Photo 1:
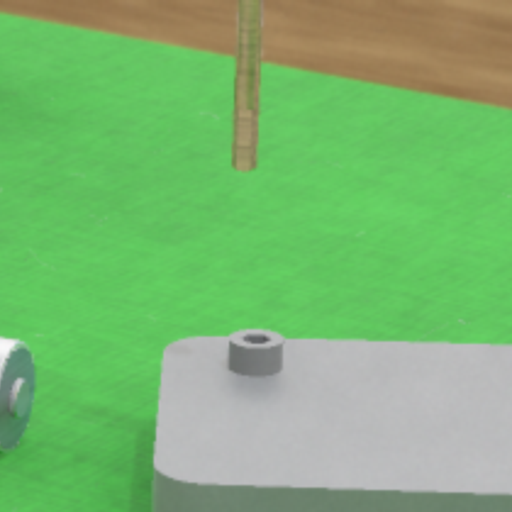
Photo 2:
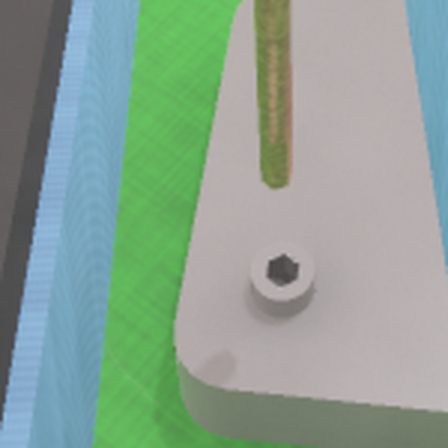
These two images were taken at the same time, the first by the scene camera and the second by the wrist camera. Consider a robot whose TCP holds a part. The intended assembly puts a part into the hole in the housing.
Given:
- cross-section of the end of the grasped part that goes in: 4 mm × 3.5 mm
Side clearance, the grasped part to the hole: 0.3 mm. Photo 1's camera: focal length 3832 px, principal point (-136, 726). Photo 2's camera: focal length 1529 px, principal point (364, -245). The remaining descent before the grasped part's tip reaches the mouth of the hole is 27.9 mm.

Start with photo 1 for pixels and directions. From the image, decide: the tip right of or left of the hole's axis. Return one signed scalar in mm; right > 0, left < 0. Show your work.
Tip at (244, 168), hole at (256, 338)
Gap along the axis ≈ 27.9 mm
Pushed straight in, it lands at (237, 338)
Its miss has a component of 18.9 px left
Scale that way ≈ 6.34 px/mm
Offset = 18.9 / 6.34 = 3.0 mm
So: -3.0
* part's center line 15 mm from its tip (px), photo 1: (247, 74)
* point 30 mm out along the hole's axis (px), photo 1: (263, 155)
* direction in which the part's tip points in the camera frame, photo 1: [0.01, 0.90, 0.43]
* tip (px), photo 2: (276, 177)
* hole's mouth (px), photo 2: (282, 270)
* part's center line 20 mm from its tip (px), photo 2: (274, 80)
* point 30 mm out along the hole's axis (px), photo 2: (279, 146)
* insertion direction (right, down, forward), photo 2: [-0.02, 0.73, 0.68]
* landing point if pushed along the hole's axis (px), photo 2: (279, 290)
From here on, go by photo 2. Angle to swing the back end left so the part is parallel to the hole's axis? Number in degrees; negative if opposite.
0
